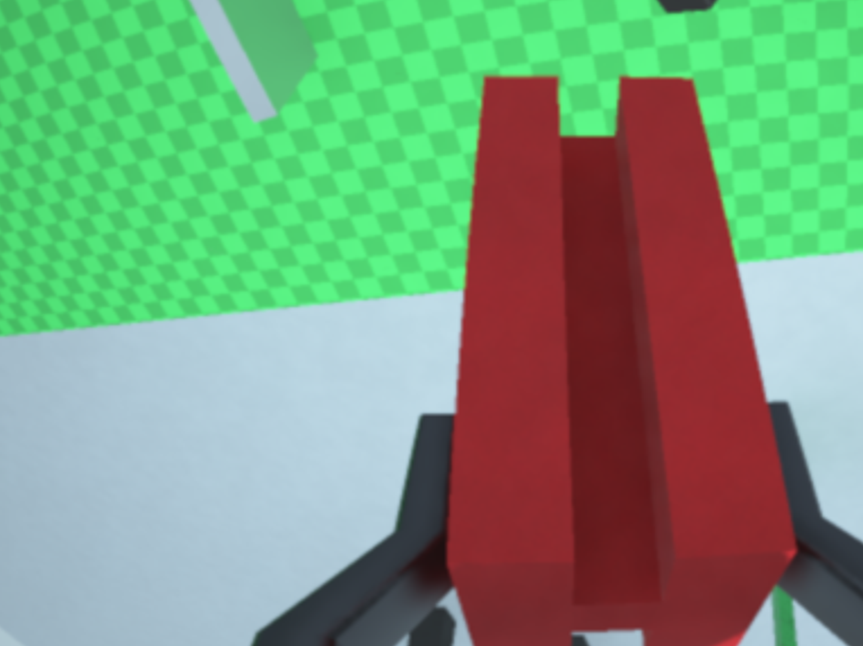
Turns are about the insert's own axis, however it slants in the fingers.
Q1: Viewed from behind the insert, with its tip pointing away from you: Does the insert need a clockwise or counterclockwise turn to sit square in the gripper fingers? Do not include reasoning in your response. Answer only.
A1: counterclockwise
